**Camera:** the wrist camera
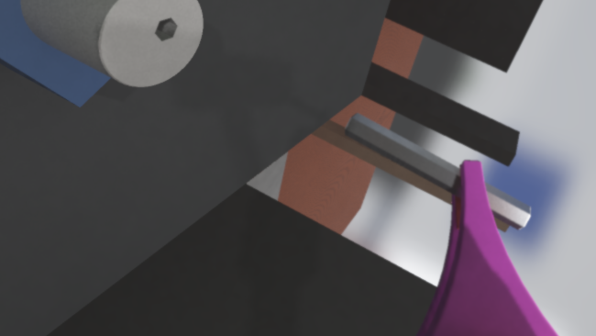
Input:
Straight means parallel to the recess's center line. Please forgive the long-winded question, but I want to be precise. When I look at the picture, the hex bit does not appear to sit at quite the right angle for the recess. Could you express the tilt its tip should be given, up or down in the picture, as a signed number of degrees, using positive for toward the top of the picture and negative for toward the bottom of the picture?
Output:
-2°

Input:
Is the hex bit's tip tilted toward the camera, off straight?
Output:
Yes.

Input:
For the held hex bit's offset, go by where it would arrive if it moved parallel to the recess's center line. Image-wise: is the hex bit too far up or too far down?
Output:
Too far down

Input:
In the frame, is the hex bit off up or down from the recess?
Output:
down
